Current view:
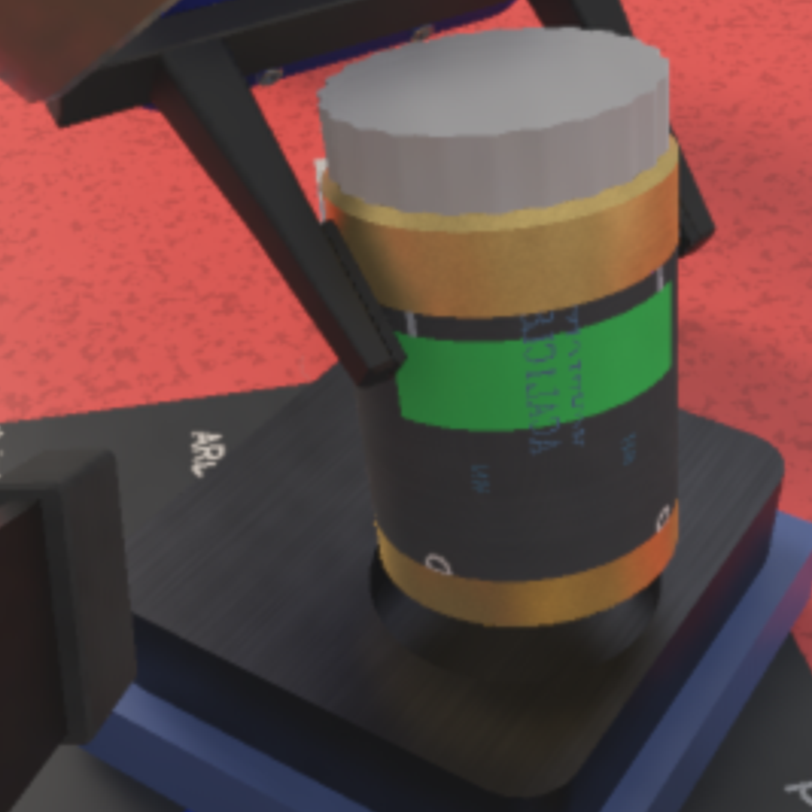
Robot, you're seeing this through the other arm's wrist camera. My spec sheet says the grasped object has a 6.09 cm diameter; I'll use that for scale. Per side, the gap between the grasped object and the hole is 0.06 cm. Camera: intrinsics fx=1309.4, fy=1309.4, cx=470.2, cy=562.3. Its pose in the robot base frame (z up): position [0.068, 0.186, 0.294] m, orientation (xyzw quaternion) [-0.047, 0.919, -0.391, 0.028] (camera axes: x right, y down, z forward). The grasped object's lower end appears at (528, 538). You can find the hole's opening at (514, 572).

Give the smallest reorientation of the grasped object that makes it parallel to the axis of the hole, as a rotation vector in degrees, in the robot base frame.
[-7, -5, 0]

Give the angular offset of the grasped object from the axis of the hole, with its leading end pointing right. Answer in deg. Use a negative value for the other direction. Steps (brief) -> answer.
Leading end at (528, 538)
50 mm back along its center line: (510, 317)
If it were straight, that would be at (533, 334)
The difference has a component of 22.6 px left
At about 5.52 px/mm, that's 22.6 / 5.52 = 4.1 mm
Its back end leans asin(4.1 / 50) = 5° that way, so its leading end points right
Final answer: 5

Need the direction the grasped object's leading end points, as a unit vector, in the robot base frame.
[-0.09, 0.12, -0.99]

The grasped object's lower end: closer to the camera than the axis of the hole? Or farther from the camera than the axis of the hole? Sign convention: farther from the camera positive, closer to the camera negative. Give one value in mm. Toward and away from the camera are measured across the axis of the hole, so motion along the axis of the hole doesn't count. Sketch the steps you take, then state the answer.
Leading end at (528, 538), hole at (514, 572)
Gap along the axis ≈ 11.2 mm
Pushed straight in, it lands at (527, 577)
Its miss has a component of 5.3 px closer to the camera
Scale that way ≈ 3.3 px/mm
Offset = 5.3 / 3.3 = 1.6 mm
Final answer: -1.6

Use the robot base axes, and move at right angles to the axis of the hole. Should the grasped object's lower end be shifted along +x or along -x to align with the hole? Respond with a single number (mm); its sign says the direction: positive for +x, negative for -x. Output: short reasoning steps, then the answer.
Move right ≈ -2.7 mm, along [-1.00, -0.07, 0.00]
Move farther from the camera ≈ 1.6 mm, along [0.07, -1.00, 0.00]
x: -2.7 × -1.0 + 1.6 × 0.07 = 2.8 mm
Final answer: 2.8

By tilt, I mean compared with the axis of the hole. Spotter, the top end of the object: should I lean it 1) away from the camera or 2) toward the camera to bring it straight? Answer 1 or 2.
2

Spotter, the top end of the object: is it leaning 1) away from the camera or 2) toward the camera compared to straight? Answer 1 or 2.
1
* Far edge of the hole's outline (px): (517, 478)
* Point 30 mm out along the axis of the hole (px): (516, 463)
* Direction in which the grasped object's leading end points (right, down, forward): [0.09, 0.80, 0.59]
